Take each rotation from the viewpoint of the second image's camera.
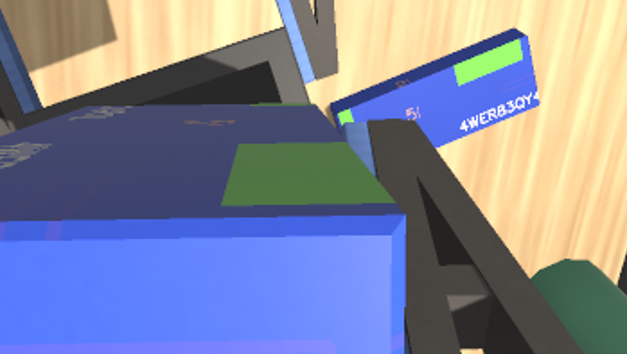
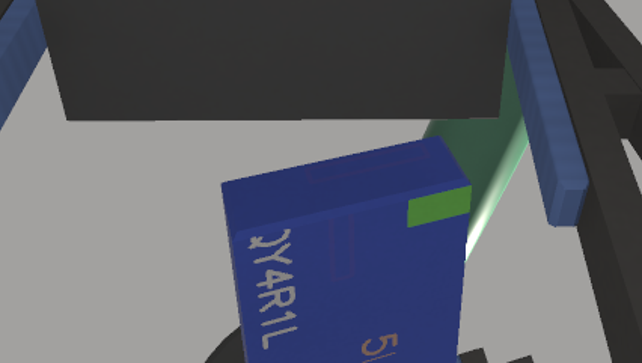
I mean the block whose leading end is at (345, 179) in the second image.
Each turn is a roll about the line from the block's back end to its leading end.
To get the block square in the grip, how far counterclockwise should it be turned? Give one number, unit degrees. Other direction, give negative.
0
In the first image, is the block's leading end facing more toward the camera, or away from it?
Away
